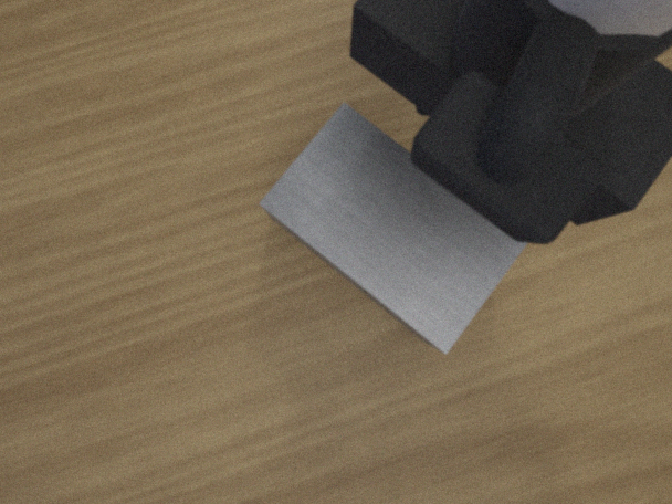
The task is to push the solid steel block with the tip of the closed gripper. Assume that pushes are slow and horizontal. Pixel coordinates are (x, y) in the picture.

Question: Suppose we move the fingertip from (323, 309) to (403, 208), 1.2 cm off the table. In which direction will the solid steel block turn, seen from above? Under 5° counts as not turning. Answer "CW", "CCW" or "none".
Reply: none
